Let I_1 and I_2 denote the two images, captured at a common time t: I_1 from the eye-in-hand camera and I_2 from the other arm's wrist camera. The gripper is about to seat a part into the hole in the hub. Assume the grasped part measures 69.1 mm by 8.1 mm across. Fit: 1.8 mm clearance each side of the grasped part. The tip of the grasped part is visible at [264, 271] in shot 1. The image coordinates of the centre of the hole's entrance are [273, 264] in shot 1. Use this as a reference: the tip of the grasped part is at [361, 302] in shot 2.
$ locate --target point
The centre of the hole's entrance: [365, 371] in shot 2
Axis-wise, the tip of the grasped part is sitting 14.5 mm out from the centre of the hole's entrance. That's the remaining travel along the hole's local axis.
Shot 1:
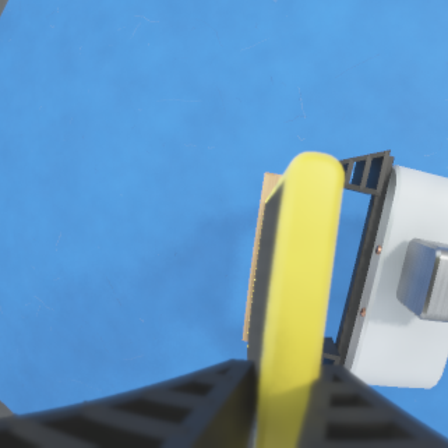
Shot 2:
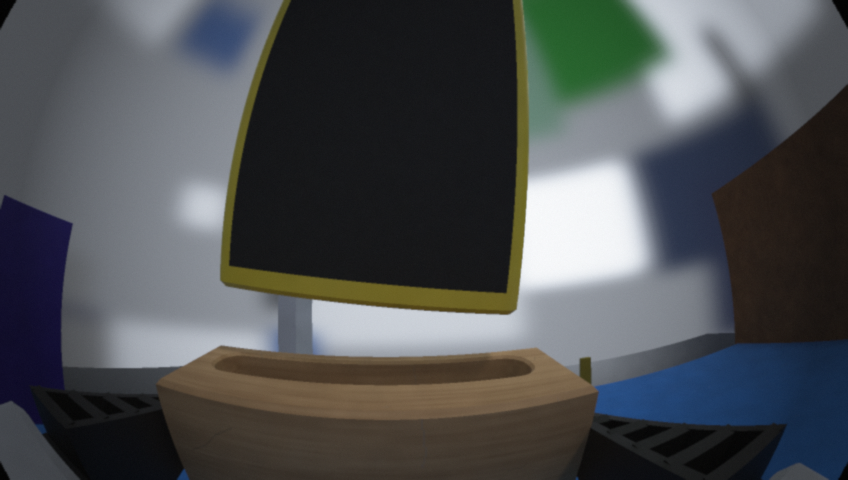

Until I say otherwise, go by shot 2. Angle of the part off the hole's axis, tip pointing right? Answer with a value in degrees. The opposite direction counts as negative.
-5
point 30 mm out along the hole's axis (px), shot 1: [273, 278]
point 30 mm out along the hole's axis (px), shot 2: [362, 229]
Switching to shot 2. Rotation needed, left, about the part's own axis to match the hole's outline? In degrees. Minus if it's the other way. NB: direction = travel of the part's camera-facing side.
0
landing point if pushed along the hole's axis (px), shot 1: [264, 264]
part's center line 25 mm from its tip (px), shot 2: [371, 186]
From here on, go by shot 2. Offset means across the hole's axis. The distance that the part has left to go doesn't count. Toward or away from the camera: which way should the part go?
Toward the camera
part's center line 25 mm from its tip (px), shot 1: [266, 279]
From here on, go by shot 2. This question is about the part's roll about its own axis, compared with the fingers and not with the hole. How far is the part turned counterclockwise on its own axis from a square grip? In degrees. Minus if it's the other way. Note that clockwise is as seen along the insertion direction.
-8
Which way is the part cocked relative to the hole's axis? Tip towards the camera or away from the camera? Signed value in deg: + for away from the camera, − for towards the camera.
2
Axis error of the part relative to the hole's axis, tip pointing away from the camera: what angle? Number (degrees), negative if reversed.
2
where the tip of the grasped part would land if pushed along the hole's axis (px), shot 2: [363, 364]
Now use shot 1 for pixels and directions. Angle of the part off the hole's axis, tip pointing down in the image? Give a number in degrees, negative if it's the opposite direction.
5
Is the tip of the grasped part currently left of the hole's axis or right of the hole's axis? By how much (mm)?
left, 4.0 mm
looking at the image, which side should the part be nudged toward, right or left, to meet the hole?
right
